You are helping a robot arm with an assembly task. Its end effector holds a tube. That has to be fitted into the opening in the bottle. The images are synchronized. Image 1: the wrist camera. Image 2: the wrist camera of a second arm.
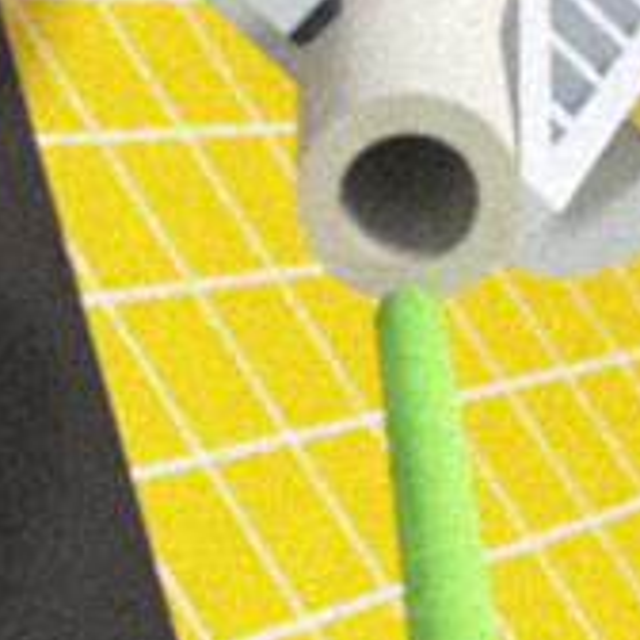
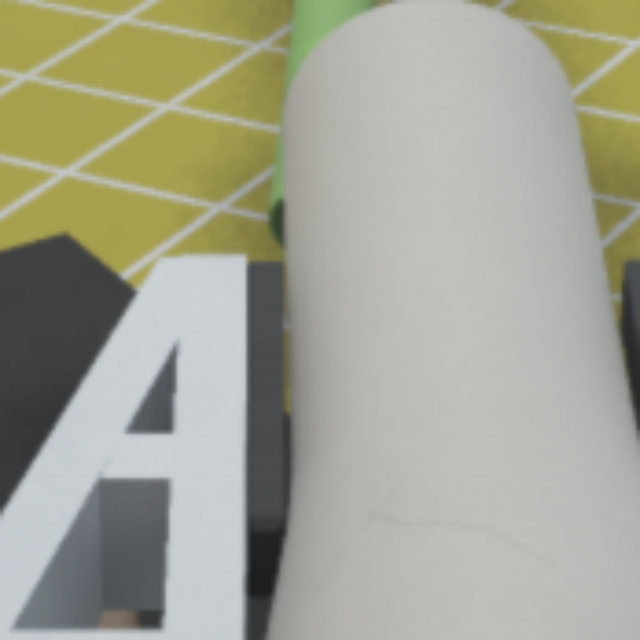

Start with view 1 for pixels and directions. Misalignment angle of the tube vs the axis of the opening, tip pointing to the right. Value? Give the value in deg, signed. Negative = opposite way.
-1
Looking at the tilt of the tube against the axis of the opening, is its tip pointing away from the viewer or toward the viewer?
Away
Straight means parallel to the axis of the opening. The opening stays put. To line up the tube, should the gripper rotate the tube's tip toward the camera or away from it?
Rotate the tip 8° toward the camera.
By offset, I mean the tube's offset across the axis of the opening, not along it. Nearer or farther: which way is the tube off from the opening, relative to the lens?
Farther
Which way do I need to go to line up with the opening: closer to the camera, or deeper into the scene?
Closer to the camera.
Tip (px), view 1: (407, 320)
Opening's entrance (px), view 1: (408, 199)
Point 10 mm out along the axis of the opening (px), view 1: (413, 252)
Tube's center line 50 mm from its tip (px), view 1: (440, 558)
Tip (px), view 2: (311, 223)
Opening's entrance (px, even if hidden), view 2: (428, 126)
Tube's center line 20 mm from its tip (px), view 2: (331, 31)
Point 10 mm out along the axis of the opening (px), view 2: (419, 42)
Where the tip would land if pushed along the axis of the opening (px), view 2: (311, 228)
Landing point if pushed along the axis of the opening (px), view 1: (407, 317)
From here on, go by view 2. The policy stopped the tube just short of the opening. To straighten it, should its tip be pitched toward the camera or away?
Its tip should be pitched toward the camera.
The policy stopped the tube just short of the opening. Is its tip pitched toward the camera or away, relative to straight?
Its tip is pitched away from the camera.
